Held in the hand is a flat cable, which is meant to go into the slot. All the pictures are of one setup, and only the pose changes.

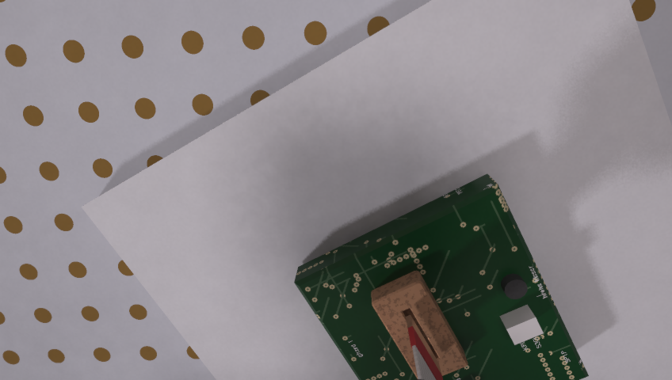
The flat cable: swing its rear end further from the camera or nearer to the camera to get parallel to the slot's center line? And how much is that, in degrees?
0°
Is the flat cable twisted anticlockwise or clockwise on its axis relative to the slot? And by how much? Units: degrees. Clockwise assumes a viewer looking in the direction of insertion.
0°
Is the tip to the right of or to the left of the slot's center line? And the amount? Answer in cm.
0.0 cm
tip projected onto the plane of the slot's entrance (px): [421, 334]
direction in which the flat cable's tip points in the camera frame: [0.04, -0.32, 0.95]

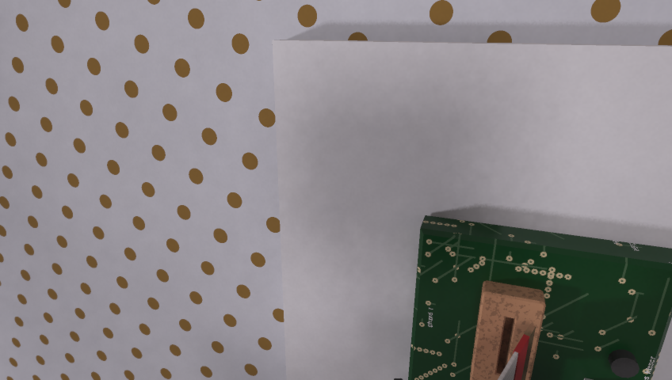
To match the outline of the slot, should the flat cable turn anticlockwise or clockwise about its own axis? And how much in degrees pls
0°
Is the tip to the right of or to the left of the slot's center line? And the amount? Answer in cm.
0.4 cm right
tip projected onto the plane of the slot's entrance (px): [527, 347]
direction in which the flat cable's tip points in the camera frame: [0.63, -0.30, 0.71]

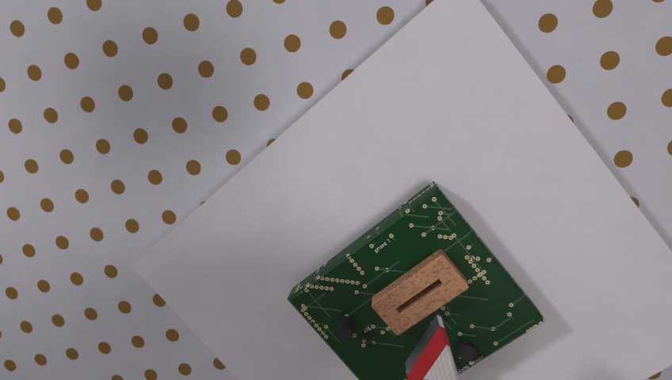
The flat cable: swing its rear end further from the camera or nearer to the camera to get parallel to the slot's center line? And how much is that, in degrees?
6° nearer
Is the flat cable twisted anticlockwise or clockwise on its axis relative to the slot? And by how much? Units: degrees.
24° anticlockwise
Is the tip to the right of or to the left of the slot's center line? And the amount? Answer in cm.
0.1 cm left
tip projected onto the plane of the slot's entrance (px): [416, 288]
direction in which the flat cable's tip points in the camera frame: [0.04, -0.32, 0.95]

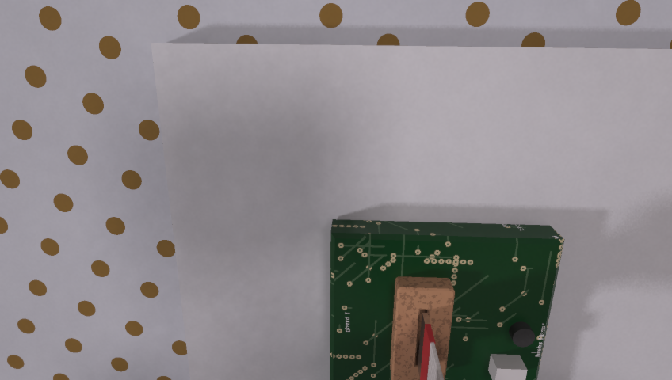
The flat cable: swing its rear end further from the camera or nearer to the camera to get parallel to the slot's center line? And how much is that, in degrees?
0°
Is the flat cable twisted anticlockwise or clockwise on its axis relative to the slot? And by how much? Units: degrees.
0°
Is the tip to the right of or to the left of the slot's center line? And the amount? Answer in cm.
0.0 cm
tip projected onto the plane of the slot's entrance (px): [422, 338]
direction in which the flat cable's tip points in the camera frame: [0.04, -0.32, 0.95]

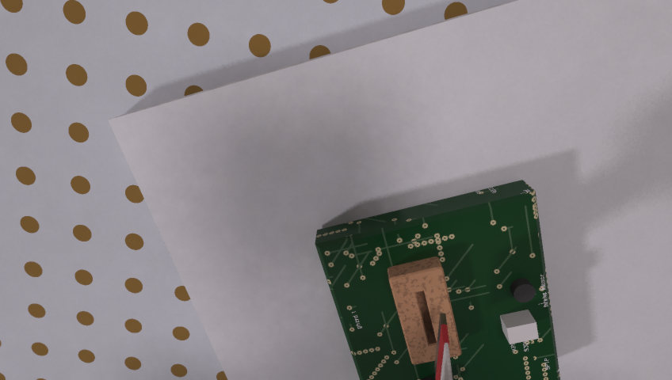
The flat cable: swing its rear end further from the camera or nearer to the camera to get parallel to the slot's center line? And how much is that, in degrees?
4° further
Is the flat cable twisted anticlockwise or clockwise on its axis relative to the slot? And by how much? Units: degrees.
16° clockwise
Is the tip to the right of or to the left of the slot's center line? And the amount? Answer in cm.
0.2 cm right
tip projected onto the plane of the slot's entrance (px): [434, 323]
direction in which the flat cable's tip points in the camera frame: [0.16, -0.32, 0.93]

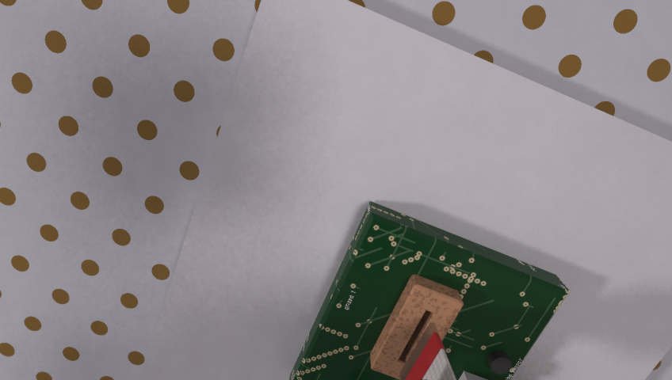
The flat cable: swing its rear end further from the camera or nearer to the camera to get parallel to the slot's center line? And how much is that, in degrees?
5° further
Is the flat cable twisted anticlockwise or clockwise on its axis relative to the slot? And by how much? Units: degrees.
4° clockwise
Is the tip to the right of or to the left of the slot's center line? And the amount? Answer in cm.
0.0 cm
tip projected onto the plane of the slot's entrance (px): [414, 337]
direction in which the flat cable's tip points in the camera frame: [0.01, -0.22, 0.98]

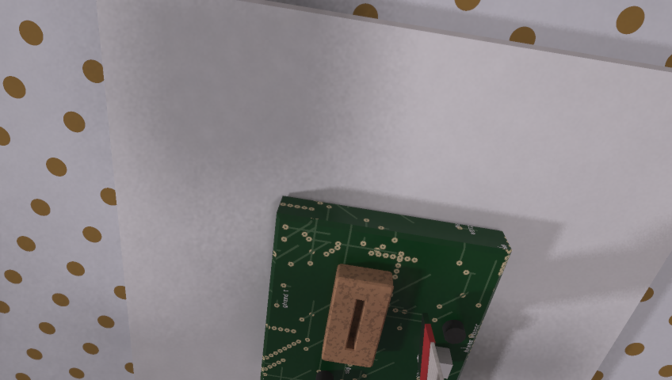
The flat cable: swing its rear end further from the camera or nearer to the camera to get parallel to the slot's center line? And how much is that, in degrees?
9° further
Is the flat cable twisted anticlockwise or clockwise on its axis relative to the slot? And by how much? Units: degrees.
8° anticlockwise
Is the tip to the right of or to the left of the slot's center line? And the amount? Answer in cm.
1.5 cm right
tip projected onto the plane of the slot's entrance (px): [421, 335]
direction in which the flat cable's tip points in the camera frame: [0.04, -0.32, 0.95]
